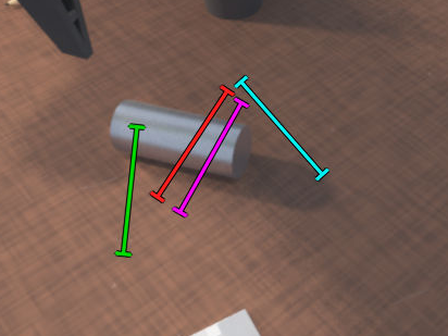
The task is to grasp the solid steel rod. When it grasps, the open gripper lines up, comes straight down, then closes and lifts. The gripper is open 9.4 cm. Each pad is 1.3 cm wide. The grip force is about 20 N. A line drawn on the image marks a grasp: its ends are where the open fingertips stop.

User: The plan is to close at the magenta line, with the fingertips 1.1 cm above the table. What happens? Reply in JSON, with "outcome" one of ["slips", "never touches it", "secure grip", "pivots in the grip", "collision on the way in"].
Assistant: {"outcome": "secure grip"}
